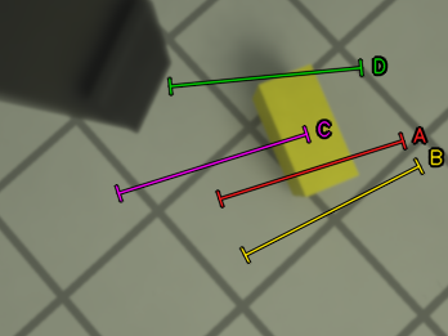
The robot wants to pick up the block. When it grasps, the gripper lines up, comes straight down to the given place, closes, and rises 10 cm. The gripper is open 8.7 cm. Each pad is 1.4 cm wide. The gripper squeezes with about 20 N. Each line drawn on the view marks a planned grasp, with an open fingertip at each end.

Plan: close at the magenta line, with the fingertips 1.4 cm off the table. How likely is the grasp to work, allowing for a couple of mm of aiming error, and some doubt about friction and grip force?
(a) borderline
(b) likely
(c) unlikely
c
